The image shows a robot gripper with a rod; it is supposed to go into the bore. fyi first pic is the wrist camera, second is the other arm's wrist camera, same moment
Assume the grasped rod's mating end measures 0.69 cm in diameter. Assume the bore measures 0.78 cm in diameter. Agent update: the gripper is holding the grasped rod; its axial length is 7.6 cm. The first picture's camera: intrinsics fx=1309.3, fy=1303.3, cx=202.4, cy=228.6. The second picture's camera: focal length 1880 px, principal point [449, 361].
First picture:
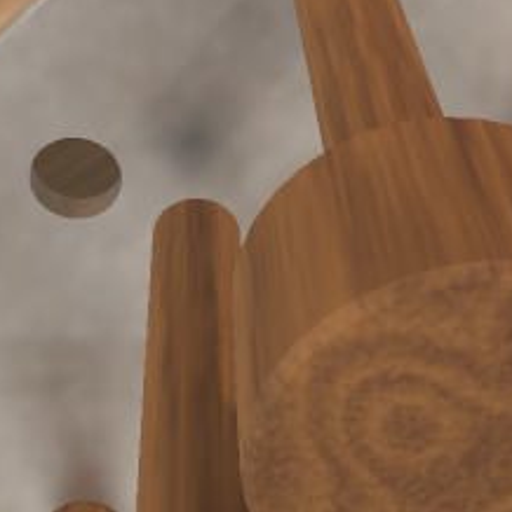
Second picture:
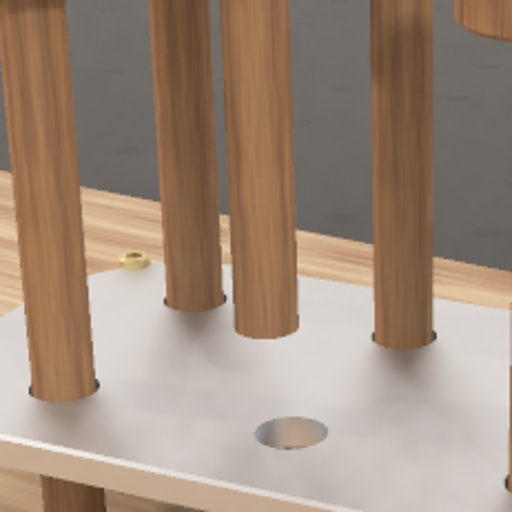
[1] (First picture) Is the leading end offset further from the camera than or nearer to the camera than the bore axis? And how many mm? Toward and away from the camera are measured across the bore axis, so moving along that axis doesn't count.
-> 0.0 mm
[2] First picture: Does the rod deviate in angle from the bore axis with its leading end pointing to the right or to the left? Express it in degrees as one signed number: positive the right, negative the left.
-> +1
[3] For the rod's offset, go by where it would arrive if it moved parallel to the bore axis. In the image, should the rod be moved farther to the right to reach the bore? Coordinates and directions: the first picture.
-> No
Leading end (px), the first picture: [196, 236]
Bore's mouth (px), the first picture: [75, 178]
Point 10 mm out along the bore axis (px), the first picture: [66, 241]
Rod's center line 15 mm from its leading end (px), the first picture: [196, 349]
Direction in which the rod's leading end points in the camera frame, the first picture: [0.00, -0.51, 0.86]
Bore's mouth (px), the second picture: [291, 432]
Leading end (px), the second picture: [266, 326]
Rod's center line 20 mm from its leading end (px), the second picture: [260, 147]
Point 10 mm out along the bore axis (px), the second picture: [288, 344]
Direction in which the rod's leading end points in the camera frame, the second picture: [-0.01, 0.91, 0.41]
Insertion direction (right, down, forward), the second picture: [0.00, 0.91, 0.40]
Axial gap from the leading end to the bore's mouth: 8.0 mm
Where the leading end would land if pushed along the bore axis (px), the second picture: [269, 394]
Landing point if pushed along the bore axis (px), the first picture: [195, 187]
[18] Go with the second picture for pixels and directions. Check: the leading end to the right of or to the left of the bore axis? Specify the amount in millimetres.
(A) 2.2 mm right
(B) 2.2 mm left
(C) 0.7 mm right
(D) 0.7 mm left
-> B
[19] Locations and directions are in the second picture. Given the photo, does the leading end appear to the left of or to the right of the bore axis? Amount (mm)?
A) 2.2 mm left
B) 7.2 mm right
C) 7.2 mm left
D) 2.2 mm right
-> A
